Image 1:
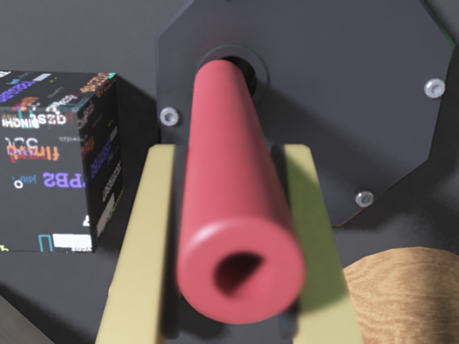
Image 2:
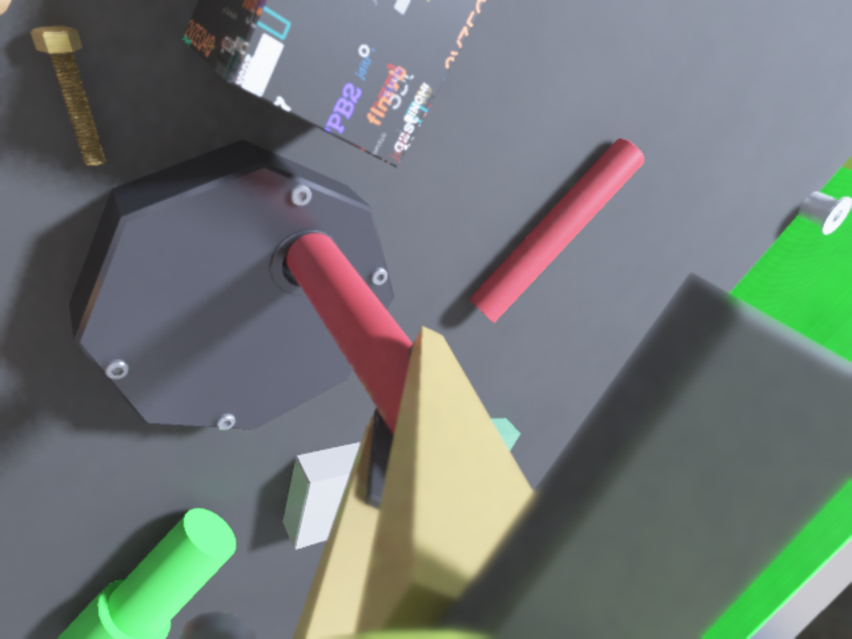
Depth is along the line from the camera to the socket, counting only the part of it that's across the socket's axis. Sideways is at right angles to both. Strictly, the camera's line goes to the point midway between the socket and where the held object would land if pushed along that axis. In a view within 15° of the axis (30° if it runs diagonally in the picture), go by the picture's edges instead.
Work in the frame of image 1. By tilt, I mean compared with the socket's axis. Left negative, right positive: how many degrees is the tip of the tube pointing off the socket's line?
-2.5°
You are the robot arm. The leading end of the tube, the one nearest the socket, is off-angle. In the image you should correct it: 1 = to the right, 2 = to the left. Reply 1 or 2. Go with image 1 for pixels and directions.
1
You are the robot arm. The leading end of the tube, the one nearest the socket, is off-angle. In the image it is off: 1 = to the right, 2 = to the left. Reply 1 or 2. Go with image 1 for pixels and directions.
2
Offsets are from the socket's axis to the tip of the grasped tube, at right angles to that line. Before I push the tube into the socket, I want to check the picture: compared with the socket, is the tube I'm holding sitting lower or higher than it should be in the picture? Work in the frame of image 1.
lower
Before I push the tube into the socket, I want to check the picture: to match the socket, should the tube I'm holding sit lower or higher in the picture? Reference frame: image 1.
higher
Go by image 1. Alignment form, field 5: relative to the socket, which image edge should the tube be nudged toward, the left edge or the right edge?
Right edge
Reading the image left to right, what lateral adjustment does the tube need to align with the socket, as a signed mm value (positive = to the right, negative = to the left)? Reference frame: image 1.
+3.5 mm
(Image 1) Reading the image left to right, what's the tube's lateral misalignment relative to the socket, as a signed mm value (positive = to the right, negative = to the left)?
-3.5 mm
